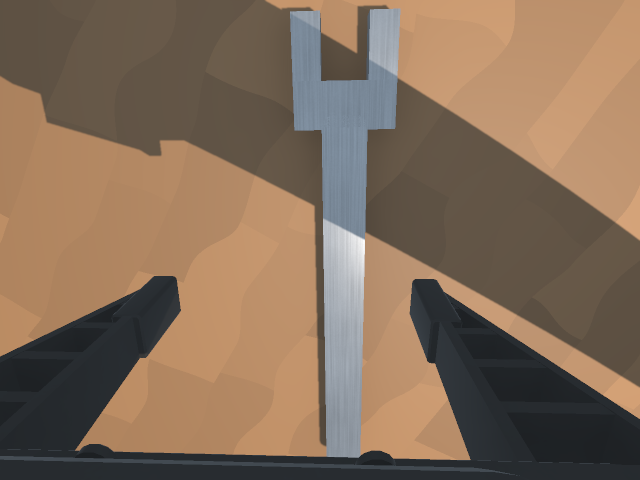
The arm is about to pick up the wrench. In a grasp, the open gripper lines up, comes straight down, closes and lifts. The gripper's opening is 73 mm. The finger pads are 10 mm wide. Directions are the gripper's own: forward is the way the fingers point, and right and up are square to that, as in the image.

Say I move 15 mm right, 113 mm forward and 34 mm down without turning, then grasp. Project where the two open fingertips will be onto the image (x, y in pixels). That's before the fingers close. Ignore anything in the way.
(277, 259) and (395, 260)

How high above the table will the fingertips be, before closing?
10 mm

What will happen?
It's held firmly, and lifts cleanly.
